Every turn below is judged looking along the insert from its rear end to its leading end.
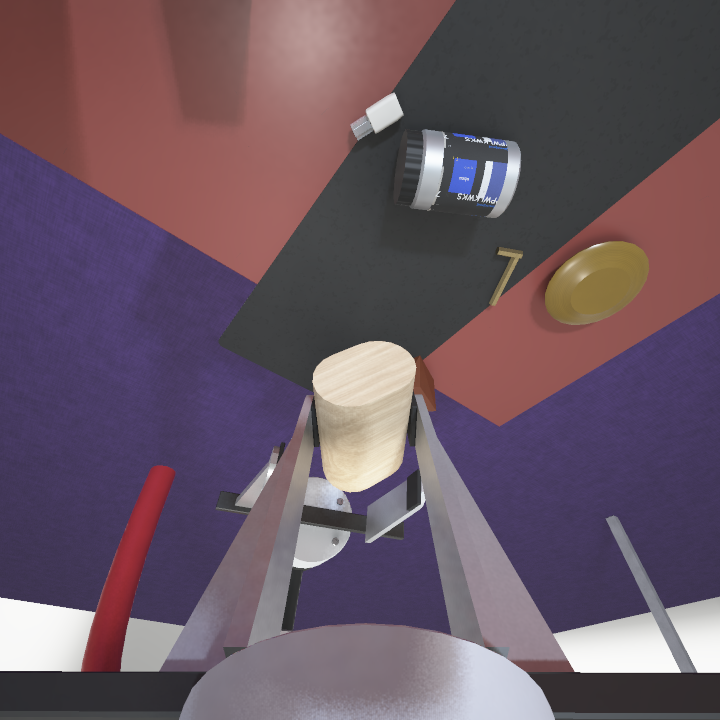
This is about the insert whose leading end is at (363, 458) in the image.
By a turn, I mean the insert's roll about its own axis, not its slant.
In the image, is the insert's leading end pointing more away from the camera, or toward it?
away

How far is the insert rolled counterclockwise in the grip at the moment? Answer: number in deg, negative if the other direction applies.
+32
